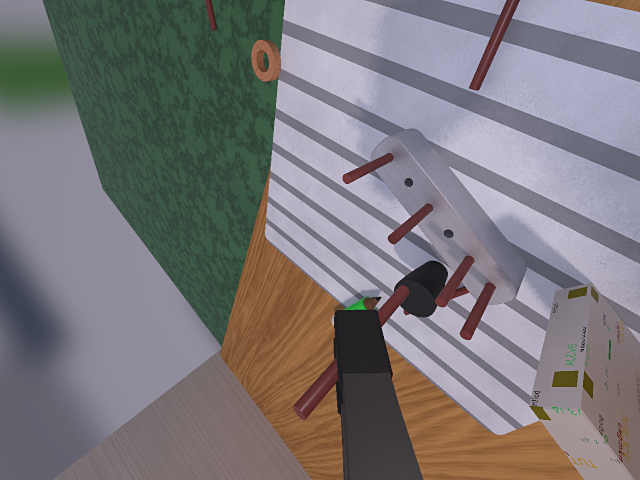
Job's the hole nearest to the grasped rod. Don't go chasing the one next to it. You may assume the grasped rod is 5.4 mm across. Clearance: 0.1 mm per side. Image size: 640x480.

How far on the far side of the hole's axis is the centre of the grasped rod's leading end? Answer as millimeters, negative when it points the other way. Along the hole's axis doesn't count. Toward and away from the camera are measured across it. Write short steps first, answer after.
Tip at (404, 290), hole at (448, 233)
Gap along the axis ≈ 57.3 mm
Pushed straight in, it lands at (449, 237)
Its miss has a component of 2.6 px farther from the camera
Scale that way ≈ 1.49 px/mm
Offset = 2.6 / 1.49 = 1.7 mm
=> 1.7
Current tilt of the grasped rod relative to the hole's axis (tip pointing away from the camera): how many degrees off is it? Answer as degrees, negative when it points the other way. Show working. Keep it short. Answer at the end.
If it were straight, the grasped rod would be seen about 46° from end-on
It's seen about 46° from end-on
Its back end leans 46 - 46 = 0°
=> 0
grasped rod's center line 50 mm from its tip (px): (337, 367)
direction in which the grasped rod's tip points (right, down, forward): [0.66, -0.42, 0.63]
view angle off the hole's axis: 32°
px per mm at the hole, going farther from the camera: 1.5
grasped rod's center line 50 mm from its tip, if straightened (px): (337, 368)
